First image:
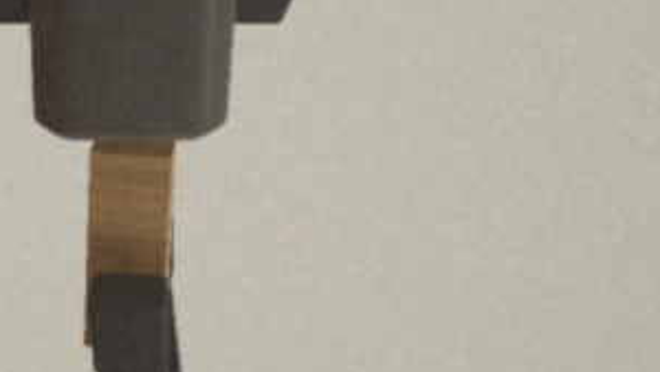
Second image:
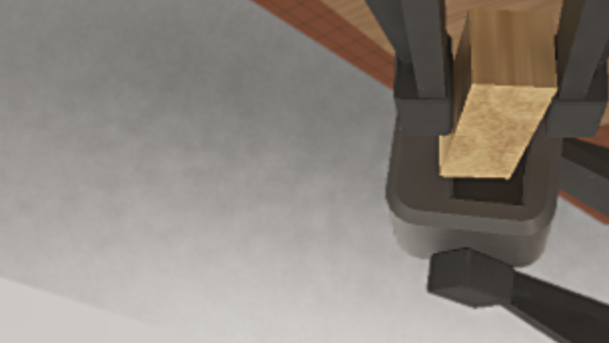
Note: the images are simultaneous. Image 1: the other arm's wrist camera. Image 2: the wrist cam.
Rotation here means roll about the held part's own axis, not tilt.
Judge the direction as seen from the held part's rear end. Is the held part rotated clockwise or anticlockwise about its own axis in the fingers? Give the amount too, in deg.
3° anticlockwise
